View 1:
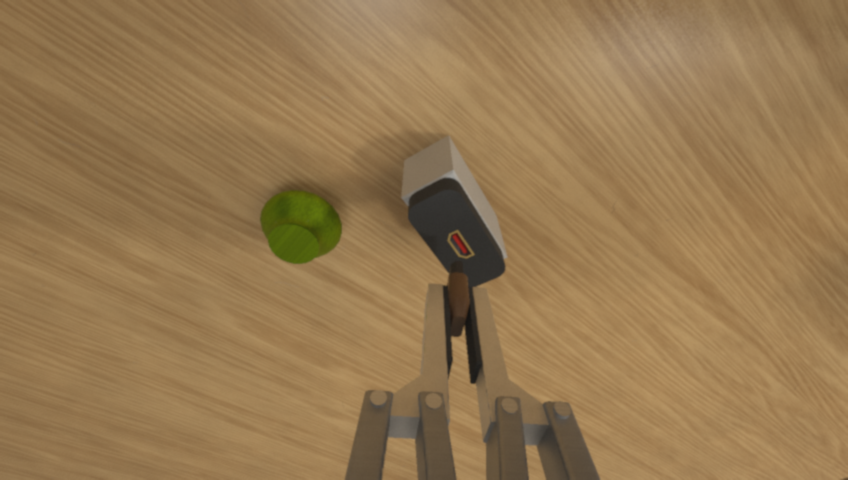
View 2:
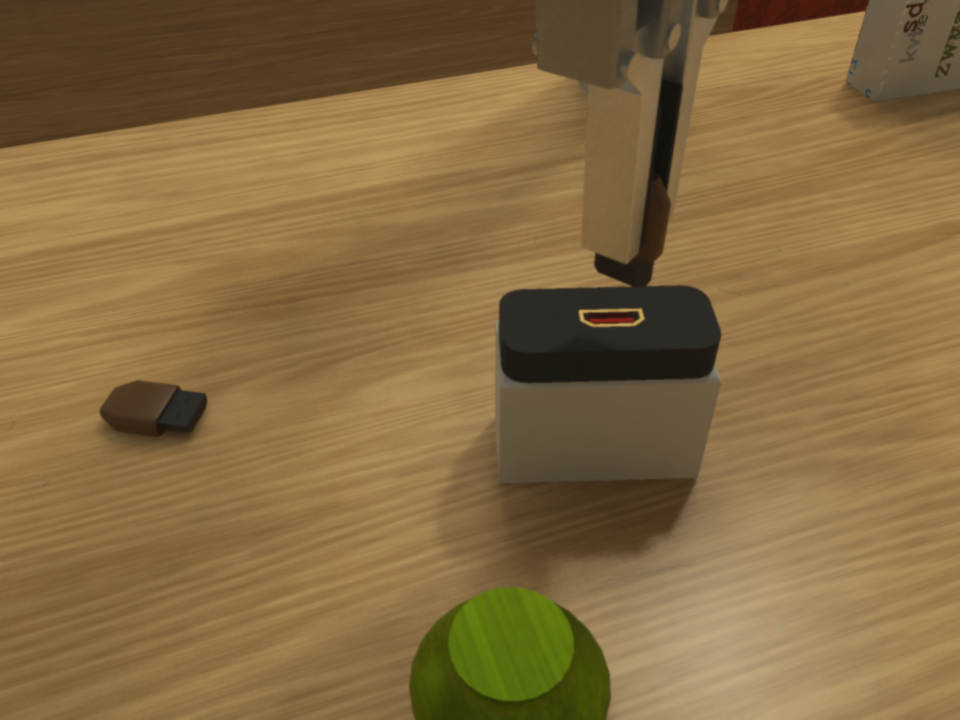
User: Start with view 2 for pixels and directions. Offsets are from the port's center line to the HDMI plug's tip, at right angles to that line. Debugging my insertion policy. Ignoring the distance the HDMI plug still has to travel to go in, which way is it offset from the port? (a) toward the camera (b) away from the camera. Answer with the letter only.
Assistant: a
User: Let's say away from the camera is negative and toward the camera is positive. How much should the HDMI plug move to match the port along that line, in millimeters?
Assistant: -3.8 mm
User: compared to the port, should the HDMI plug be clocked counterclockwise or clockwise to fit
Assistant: counterclockwise
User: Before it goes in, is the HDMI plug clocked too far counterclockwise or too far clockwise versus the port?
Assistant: clockwise
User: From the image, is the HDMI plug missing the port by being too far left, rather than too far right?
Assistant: No
